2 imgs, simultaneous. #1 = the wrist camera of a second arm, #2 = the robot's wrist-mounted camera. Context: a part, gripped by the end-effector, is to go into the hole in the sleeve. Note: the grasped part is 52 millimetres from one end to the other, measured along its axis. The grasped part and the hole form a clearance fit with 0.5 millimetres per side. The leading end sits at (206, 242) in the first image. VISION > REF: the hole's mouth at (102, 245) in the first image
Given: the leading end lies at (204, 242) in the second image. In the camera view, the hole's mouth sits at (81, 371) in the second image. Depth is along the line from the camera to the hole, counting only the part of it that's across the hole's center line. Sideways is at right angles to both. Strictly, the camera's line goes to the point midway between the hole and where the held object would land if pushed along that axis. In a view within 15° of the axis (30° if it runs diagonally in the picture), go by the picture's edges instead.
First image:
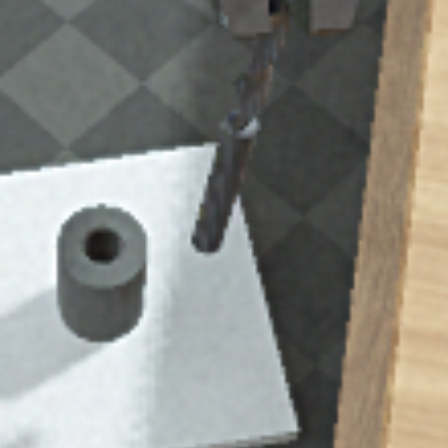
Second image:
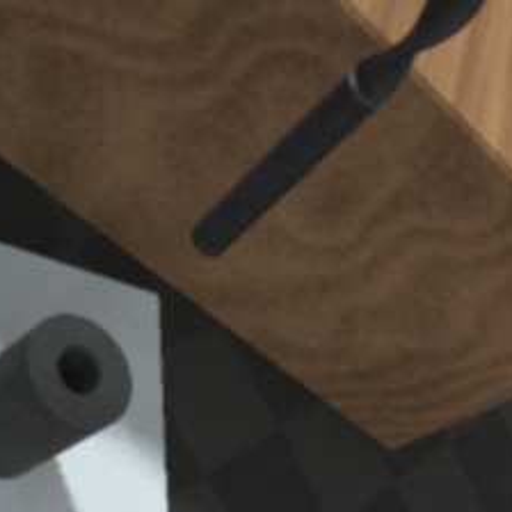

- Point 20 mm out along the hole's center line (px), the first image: (104, 162)
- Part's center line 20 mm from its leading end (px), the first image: (236, 141)
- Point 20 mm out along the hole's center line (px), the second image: (211, 286)
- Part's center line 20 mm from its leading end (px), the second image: (340, 112)
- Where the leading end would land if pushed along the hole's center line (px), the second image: (139, 288)
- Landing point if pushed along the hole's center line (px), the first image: (199, 283)
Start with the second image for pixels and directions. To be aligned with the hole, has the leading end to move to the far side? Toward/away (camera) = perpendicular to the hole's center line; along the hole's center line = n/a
No
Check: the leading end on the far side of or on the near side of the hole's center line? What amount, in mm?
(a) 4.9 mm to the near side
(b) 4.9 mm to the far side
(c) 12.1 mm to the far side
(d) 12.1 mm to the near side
c
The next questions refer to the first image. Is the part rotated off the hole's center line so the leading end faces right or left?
Left
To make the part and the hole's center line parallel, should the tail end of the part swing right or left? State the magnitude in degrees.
5° left
